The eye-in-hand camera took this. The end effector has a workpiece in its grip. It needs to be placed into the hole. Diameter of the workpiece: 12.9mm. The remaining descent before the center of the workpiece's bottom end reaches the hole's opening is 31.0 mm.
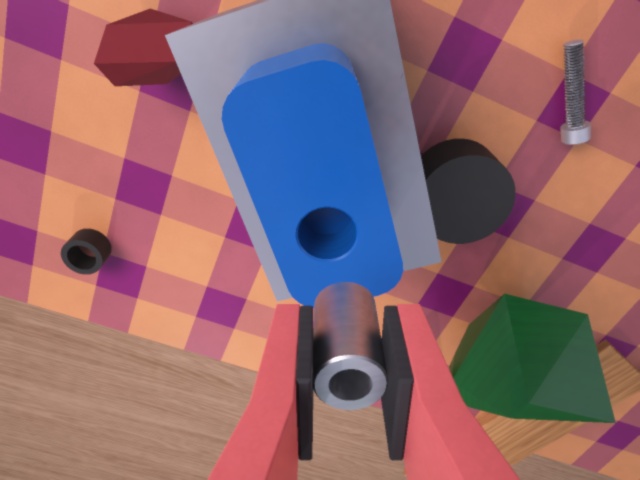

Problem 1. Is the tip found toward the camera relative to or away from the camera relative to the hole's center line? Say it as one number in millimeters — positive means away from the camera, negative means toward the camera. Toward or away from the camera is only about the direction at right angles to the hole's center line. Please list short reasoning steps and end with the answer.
Tip at (344, 307), hole at (327, 235)
Gap along the axis ≈ 31.0 mm
Pushed straight in, it lands at (339, 235)
Its miss has a component of 0.9 px away from the camera
Scale that way ≈ 3.28 px/mm
Offset = 0.9 / 3.28 = 0.3 mm
Final answer: 0.3

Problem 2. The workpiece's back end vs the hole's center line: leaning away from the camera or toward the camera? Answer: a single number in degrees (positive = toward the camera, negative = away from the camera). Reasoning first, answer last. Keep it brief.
Tip at (344, 307)
20 mm back along its center line: (350, 379)
If it were straight, that would be at (350, 379)
The difference has a component of 0.2 px toward the camera
At about 4.2 px/mm, that's 0.2 / 4.2 = 0.0 mm
Its back end leans asin(0.0 / 20) = 0° that way
Final answer: 0

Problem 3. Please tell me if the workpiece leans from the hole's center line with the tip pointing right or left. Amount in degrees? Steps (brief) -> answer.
Tip at (344, 307)
20 mm back along its center line: (350, 379)
If it were straight, that would be at (350, 379)
The difference has a component of 0.1 px left
At about 5.81 px/mm, that's 0.1 / 5.81 = 0.0 mm
Its back end leans asin(0.0 / 20) = 0° that way
Final answer: 0°

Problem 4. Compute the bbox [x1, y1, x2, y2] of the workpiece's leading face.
[314, 282, 375, 331]

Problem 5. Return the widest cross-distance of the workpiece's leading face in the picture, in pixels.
62

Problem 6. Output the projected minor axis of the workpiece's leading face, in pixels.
49

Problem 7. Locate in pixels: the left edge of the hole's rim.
(297, 236)

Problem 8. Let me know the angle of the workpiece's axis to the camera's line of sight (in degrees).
38

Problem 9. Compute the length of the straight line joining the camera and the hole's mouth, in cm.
12.6 cm

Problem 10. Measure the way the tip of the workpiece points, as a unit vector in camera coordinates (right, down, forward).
[0.00, -0.49, 0.87]

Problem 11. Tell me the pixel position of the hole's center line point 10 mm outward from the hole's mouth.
(327, 254)
